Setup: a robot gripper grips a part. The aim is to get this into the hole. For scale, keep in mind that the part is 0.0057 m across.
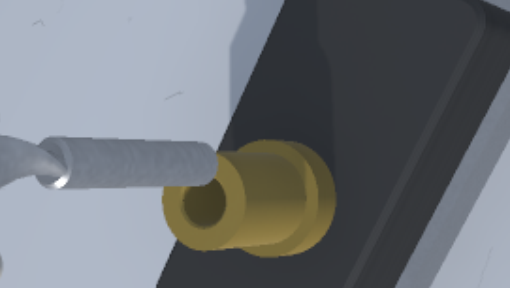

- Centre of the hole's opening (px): (202, 200)
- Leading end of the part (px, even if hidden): (201, 163)
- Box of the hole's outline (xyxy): [181, 175, 224, 226]
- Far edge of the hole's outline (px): (181, 200)
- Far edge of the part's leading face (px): (187, 164)
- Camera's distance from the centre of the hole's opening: 14.6 cm
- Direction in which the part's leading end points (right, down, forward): [0.59, 0.00, 0.80]
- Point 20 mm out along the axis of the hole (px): (113, 204)
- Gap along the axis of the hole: 8.8 mm
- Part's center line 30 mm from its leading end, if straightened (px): (45, 161)
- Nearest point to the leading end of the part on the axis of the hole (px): (166, 202)
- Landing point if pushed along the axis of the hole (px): (237, 164)
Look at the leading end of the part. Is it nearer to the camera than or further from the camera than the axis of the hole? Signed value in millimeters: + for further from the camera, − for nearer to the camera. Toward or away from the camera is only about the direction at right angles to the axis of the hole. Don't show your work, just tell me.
-5.8
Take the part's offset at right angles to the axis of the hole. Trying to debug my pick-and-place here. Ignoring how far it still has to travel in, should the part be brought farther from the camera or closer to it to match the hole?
Farther
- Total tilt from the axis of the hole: 0 deg
